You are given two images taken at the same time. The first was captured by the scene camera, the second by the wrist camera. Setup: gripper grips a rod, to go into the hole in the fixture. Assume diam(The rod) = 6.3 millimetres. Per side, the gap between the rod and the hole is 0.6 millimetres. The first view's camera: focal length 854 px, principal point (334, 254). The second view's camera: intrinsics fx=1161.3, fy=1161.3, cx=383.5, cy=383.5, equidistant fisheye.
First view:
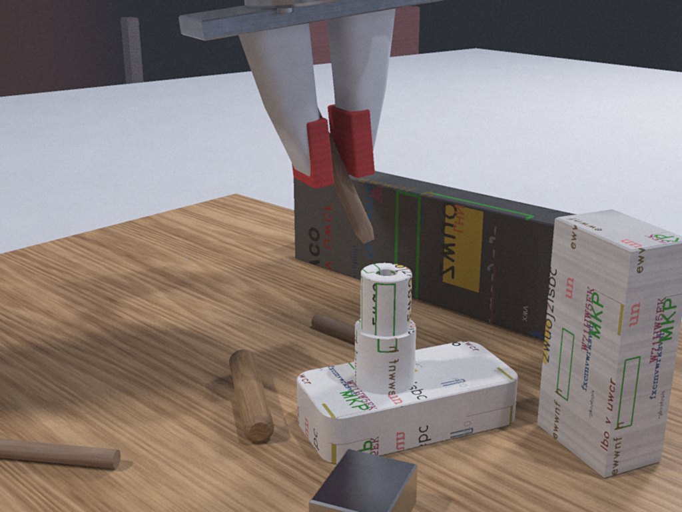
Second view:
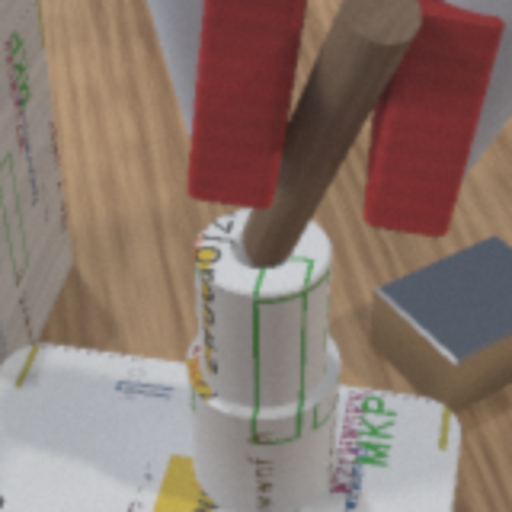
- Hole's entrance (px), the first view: (386, 271)
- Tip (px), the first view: (368, 241)
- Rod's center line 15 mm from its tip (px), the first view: (351, 202)
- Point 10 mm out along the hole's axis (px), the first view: (386, 244)
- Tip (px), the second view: (263, 250)
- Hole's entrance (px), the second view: (262, 247)
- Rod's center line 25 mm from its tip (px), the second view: (309, 156)
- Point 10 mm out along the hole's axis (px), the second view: (263, 184)
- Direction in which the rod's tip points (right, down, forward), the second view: [-0.27, 0.26, 0.93]
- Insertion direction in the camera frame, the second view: [-0.07, 0.69, 0.72]
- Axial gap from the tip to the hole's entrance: 0.81 cm
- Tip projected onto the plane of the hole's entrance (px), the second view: (263, 302)
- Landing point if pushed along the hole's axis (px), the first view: (368, 263)

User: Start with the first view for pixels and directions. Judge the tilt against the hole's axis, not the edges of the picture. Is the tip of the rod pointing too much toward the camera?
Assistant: Yes

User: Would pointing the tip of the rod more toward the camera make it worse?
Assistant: Yes

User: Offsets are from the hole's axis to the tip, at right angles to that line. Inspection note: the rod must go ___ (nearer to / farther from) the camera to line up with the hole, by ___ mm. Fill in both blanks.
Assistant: Nearer to, 8.3 mm

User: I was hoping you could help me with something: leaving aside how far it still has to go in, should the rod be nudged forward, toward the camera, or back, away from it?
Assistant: forward

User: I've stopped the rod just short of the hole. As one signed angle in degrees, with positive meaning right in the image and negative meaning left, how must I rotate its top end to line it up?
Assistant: 25°

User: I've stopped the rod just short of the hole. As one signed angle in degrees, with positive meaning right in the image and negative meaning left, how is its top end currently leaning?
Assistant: -25°
